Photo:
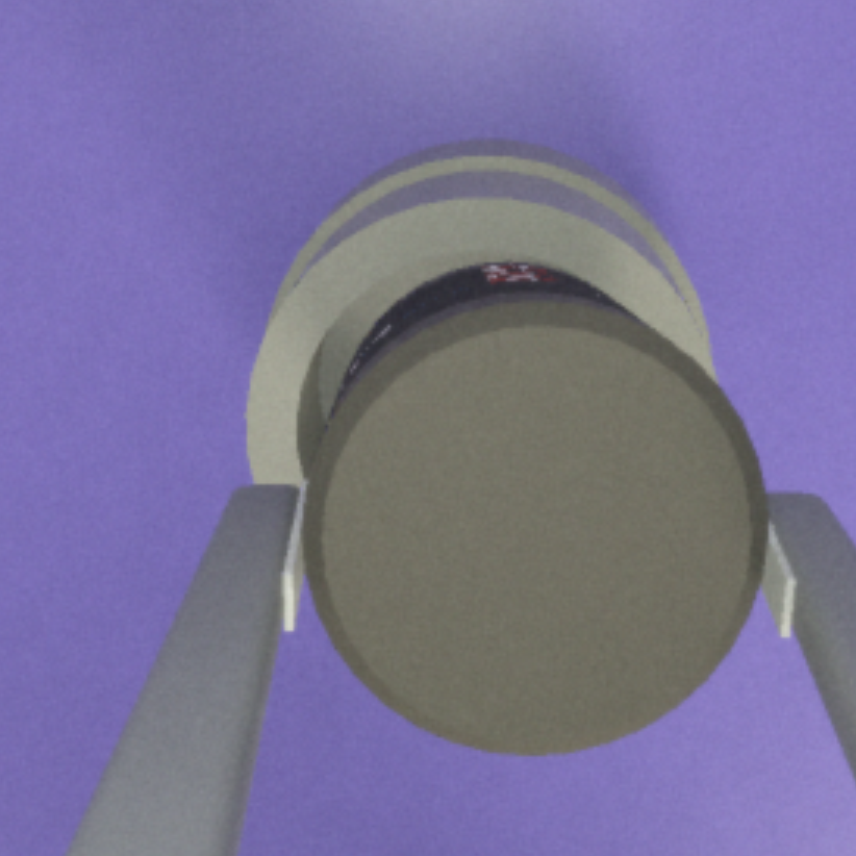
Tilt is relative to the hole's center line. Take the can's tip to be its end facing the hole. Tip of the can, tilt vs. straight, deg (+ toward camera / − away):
-7°

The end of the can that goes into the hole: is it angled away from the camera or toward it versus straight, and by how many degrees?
Away from the camera, 7°

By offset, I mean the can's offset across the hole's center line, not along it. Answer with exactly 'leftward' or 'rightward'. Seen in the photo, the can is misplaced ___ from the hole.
rightward

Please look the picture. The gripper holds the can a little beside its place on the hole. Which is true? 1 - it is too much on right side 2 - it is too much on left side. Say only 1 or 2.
1

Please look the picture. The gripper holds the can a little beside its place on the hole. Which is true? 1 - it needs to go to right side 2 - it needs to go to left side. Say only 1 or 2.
2

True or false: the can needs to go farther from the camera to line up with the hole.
True

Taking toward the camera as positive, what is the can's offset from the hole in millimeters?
4.1 mm

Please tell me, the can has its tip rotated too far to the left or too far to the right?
Too far to the left.
